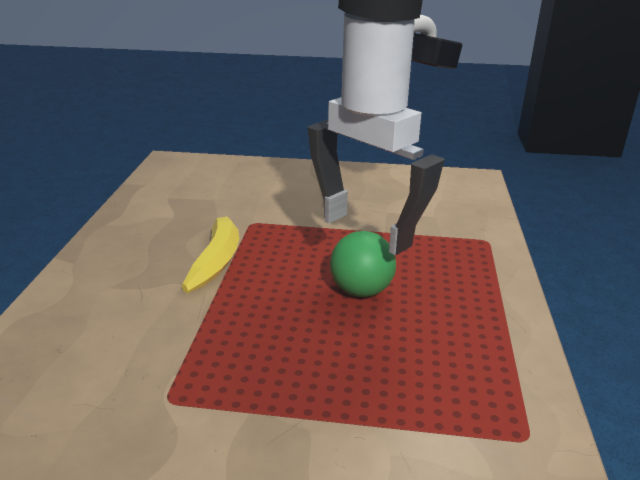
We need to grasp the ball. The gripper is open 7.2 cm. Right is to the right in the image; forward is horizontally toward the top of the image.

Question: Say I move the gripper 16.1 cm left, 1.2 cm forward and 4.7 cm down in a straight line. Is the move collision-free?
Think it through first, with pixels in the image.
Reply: Path of the gripper's tip: (366, 232) to (199, 266)
Height above the table: 6.5 cm to 1.8 cm
After 2.8 cm, a finger hits the ball at (375, 248).
Answer: No.
